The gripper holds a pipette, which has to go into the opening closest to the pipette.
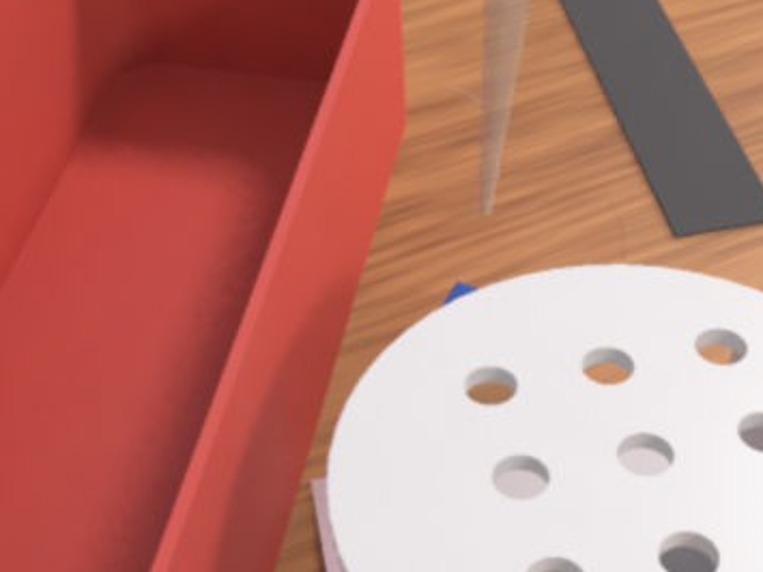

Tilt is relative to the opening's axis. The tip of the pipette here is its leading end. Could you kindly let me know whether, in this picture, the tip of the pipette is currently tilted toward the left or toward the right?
The tip is tilted toward the left.
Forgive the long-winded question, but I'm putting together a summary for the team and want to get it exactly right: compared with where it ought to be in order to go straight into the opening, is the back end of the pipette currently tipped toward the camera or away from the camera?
Away
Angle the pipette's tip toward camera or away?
away
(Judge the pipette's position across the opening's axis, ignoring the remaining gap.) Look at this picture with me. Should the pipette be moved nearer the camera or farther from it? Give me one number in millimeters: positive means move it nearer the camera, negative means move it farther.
-4.5 mm
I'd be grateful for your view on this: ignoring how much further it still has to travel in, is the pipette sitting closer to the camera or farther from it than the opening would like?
closer
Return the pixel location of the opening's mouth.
(520, 476)
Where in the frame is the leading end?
(484, 212)
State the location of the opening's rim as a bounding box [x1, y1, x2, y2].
[491, 454, 549, 499]
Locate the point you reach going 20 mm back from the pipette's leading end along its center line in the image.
(500, 67)
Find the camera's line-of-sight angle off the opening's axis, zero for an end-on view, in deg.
40°
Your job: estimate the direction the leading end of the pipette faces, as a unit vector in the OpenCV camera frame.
[-0.10, 0.72, 0.69]
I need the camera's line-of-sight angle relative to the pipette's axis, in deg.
58°
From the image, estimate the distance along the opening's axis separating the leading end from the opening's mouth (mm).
59.3 mm
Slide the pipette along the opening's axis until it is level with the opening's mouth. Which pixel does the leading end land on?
(486, 496)
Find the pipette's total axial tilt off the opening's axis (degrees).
8°
